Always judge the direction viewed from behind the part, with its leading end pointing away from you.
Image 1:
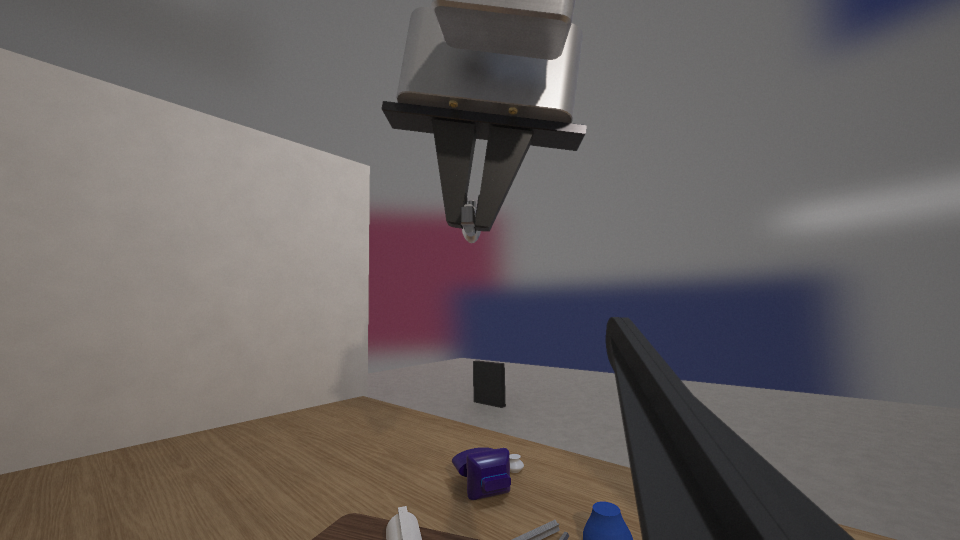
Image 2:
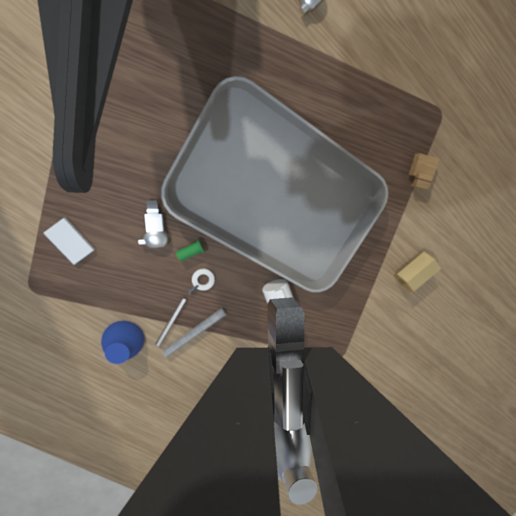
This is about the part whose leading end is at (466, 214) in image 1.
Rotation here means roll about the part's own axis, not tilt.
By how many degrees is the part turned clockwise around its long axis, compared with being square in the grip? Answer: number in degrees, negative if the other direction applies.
9
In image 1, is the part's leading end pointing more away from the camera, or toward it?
toward
